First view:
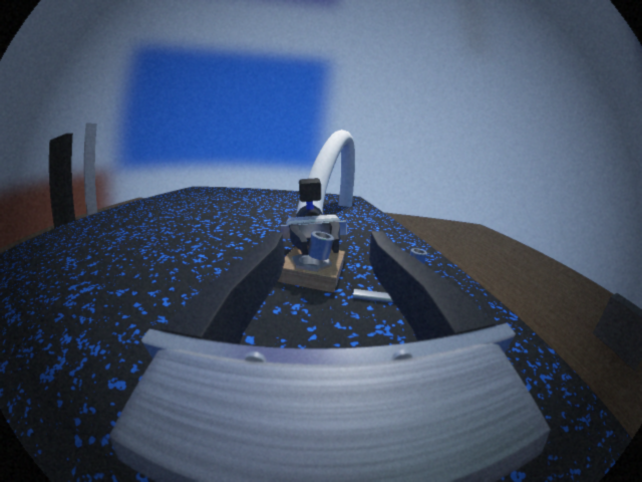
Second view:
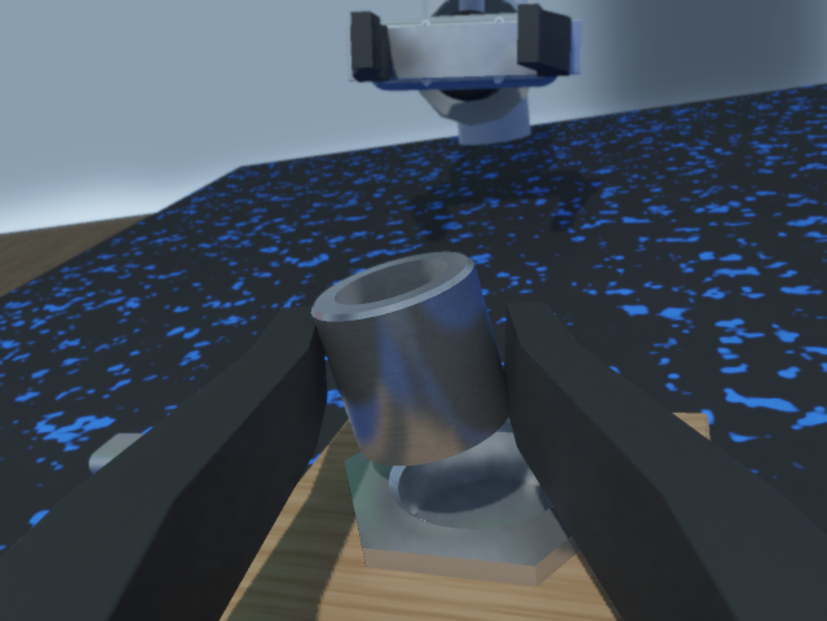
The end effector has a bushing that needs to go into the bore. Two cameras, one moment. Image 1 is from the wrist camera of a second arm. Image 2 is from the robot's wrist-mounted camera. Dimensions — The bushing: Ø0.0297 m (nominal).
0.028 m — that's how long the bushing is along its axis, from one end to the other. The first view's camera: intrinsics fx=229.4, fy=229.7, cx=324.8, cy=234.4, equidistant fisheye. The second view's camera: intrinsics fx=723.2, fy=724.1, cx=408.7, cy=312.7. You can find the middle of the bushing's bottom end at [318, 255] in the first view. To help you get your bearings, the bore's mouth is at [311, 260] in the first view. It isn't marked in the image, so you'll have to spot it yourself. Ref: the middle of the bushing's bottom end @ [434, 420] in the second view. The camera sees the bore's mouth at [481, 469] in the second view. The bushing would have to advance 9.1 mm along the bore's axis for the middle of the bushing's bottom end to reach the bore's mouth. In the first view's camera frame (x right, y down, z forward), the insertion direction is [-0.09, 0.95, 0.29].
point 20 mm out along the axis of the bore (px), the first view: [312, 246]
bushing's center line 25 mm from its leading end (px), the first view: [322, 237]
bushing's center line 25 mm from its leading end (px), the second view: [395, 297]
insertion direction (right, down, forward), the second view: [0.15, 0.93, 0.34]
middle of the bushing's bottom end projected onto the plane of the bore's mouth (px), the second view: [440, 462]
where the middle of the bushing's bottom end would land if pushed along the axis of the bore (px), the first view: [317, 261]
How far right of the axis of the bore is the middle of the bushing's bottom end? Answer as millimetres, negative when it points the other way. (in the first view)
+8
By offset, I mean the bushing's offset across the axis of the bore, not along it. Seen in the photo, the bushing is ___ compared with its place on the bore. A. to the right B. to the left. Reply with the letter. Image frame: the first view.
A
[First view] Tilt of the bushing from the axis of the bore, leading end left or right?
left
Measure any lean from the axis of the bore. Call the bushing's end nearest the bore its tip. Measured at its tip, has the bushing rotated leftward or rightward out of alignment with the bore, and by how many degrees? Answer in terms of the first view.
Leftward, 8°
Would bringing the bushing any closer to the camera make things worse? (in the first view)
Yes
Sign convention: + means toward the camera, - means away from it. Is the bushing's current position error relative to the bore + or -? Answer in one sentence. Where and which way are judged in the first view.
The error is +.
